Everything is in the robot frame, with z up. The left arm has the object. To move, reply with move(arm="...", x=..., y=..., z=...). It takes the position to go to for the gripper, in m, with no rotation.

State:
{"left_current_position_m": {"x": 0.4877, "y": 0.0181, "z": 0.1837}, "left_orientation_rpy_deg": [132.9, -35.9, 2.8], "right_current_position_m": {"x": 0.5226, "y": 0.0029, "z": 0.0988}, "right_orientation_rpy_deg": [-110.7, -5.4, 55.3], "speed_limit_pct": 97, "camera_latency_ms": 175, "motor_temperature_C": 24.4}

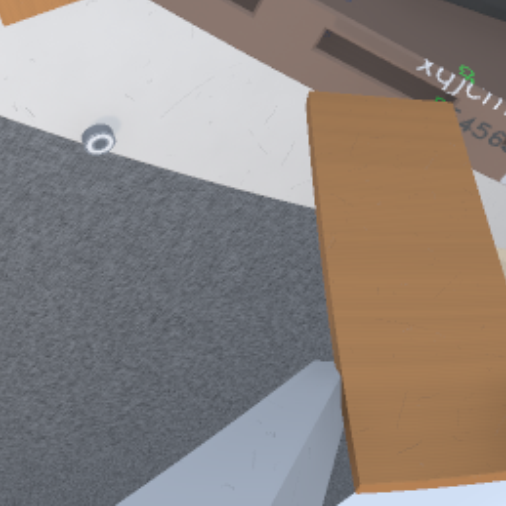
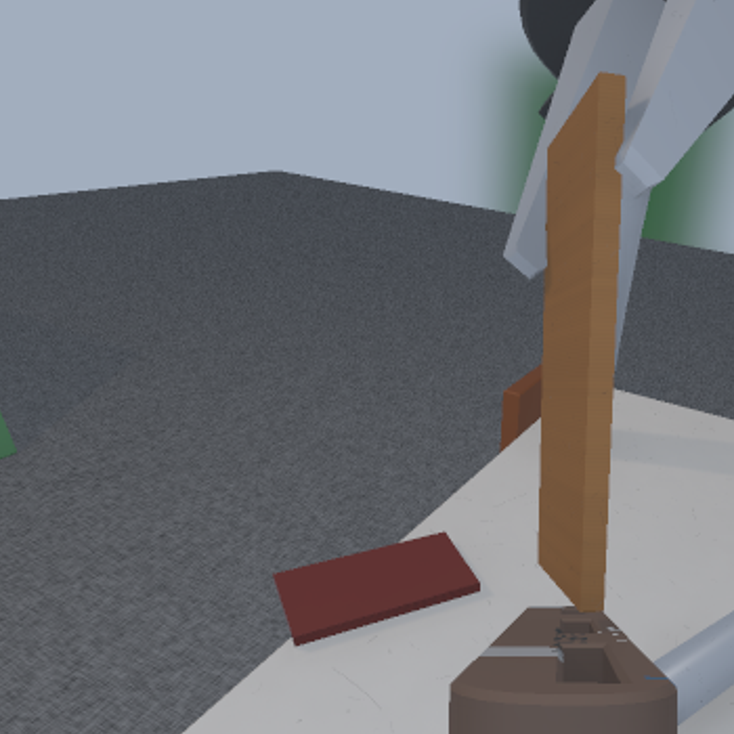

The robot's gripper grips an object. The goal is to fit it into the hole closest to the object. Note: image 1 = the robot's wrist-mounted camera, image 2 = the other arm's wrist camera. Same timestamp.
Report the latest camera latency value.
175 ms
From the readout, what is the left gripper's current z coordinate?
0.1837 m
